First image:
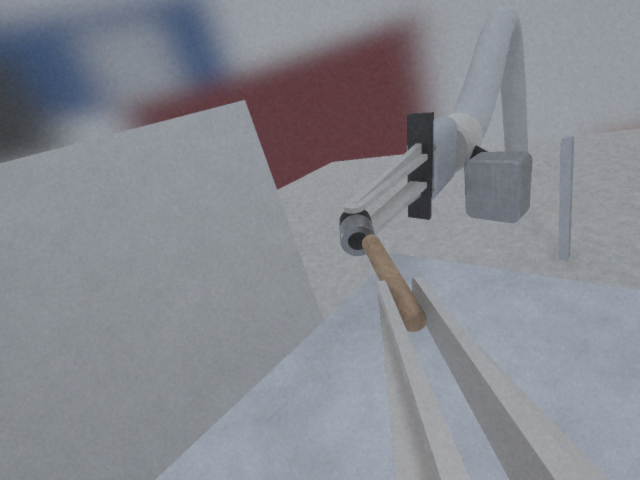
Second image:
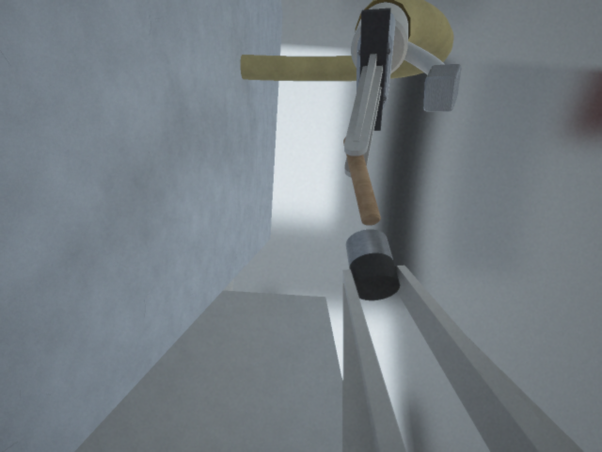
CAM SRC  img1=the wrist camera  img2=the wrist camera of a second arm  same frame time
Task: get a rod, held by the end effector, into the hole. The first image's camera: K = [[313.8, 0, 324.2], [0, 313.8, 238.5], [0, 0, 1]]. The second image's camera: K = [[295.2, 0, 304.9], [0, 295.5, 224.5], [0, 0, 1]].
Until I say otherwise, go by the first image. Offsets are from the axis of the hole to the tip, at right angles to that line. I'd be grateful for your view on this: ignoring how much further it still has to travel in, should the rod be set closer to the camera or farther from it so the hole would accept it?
farther
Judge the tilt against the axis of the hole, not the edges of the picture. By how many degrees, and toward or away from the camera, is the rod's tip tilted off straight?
3 degrees, toward the camera.
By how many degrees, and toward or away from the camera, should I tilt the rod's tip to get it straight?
3 degrees, away from the camera.
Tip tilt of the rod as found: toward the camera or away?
As found, the tip is tilted 3° toward the camera.
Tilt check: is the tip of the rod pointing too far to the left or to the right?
left
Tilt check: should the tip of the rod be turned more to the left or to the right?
right
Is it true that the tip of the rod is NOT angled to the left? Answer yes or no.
no
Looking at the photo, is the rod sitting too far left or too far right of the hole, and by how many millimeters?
Too far right, 5.8 mm
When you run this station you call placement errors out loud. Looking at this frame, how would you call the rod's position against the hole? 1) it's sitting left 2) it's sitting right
2
